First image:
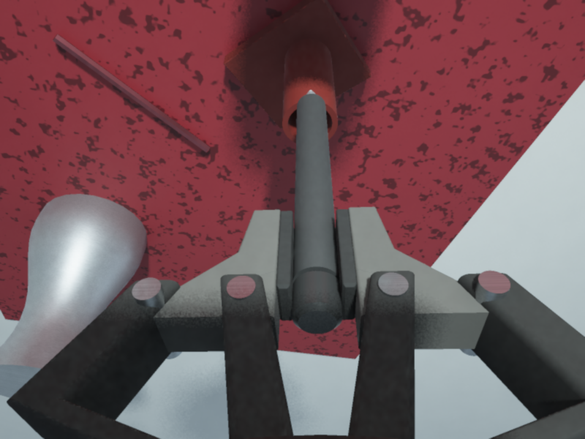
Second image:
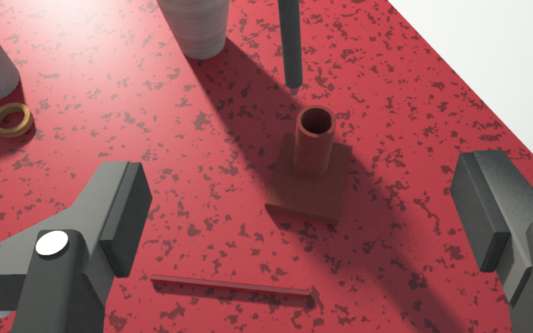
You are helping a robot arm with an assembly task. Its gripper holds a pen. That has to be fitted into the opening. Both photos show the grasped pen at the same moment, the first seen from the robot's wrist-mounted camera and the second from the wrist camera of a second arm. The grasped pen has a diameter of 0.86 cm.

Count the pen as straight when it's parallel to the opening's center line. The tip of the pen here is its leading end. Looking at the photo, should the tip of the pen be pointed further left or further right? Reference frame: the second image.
It should be pointed further left.
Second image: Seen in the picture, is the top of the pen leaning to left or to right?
left
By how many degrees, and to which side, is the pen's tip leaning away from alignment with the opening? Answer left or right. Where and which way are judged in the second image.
6 degrees, right
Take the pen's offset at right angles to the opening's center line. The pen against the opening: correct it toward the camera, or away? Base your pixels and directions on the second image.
toward the camera
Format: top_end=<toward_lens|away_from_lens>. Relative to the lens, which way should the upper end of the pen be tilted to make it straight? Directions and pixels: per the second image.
top_end=toward_lens
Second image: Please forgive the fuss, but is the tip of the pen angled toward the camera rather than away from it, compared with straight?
Yes
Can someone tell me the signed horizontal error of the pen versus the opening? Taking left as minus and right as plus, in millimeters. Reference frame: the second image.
-11.8 mm
